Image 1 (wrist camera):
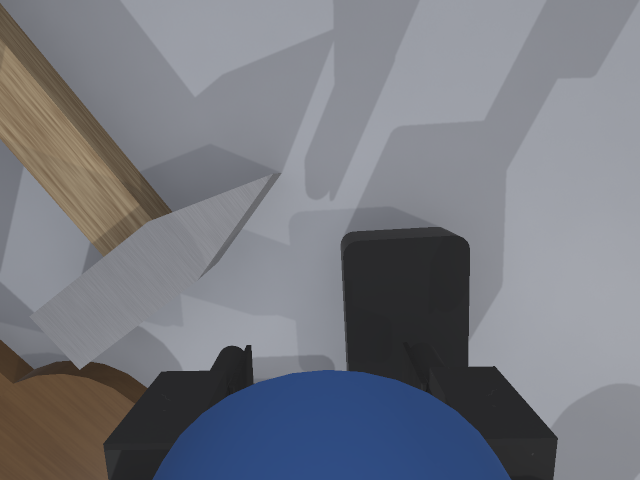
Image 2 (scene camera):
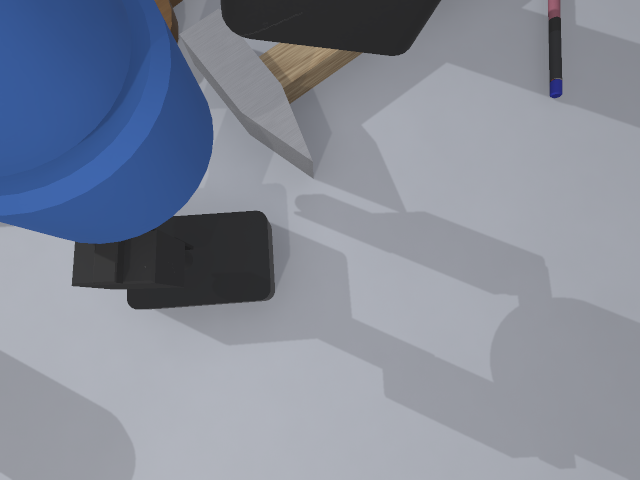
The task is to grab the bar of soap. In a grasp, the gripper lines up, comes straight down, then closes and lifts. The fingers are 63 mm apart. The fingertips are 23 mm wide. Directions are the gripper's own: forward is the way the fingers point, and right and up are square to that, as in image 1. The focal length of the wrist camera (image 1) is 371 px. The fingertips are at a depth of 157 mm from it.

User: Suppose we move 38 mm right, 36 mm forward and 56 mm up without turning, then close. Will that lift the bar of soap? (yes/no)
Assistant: yes
